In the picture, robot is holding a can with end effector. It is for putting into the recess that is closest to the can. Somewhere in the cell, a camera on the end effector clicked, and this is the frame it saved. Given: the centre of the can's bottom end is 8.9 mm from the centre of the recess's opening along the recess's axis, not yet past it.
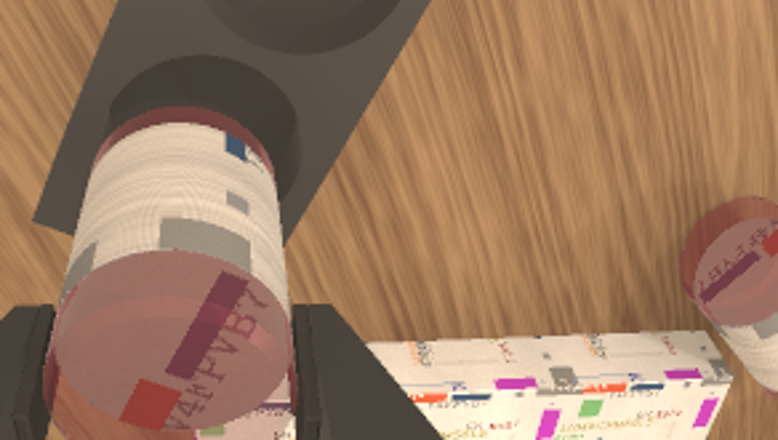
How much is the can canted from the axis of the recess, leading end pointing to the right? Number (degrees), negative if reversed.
0

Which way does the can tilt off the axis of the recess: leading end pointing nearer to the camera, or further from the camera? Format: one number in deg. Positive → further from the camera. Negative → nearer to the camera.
-1

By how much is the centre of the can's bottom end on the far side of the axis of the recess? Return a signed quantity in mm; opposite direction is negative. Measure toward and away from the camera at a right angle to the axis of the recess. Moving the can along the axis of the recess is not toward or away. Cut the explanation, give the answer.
4

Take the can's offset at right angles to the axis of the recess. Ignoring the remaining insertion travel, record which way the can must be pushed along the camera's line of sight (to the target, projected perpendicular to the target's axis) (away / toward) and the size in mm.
Toward, 4 mm

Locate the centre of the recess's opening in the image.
(201, 150)

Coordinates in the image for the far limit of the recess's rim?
(196, 235)

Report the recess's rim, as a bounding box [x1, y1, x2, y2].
[100, 55, 302, 235]

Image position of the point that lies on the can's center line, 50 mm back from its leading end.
(173, 336)

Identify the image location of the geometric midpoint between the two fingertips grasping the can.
(173, 331)

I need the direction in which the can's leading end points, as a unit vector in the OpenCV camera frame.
[0.00, -0.66, 0.75]

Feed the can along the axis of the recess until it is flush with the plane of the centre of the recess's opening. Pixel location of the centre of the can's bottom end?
(184, 166)
